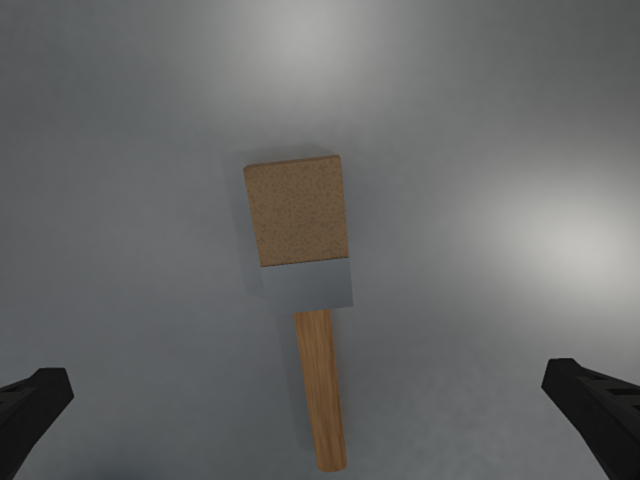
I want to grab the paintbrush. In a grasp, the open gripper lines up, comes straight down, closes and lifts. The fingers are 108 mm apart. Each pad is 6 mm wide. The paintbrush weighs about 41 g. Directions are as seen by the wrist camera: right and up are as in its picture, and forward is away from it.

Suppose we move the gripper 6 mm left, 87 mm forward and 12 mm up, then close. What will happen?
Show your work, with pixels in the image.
Open fingertips: (191, 280) and (415, 278)
Their height above the table: 9 mm
Way in: clear.
The fingers overlap it by 4 mm from their tips.
Width at the pads: 41 mm
Once gripped, the pads press on it about 5° from head-on.
Weight: about 41 g
Center of mass: (312, 310), 19 mm horizontally from the middle of where it's gripped
The pads can hold that.
Answer: It's held firmly, and lifts cleanly.

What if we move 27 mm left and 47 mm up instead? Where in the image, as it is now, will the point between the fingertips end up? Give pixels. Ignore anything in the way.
(195, 174)

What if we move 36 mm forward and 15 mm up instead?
(314, 289)
